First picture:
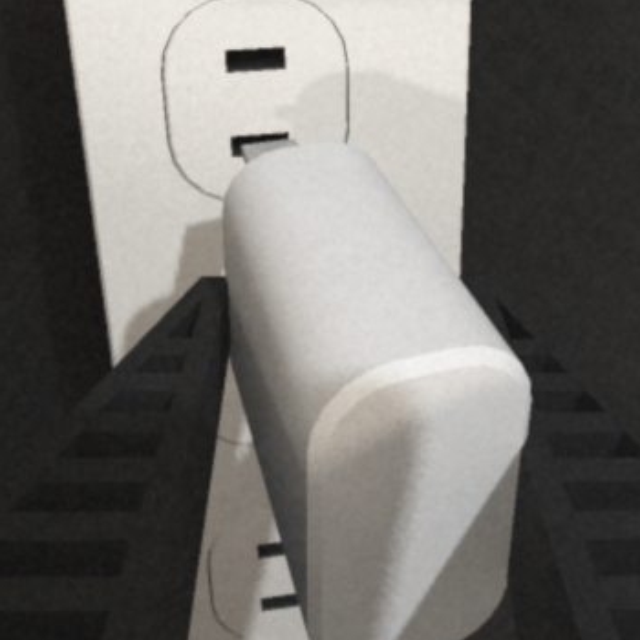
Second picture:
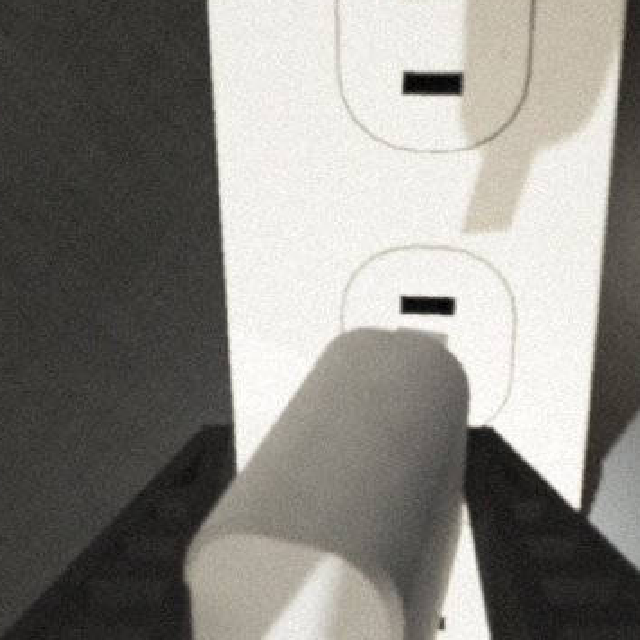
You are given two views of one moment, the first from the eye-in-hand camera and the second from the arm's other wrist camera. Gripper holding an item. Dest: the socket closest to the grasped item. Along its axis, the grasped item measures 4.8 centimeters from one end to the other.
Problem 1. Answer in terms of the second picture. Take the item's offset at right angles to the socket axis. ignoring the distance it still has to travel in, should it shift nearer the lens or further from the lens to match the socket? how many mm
further from the lens, 4.4 mm
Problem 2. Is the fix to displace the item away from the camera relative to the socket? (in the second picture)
Yes
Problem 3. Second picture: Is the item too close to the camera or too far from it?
Too close
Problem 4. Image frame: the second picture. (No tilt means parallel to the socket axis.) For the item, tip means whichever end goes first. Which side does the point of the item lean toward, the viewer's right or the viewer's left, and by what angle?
The viewer's right, 10°
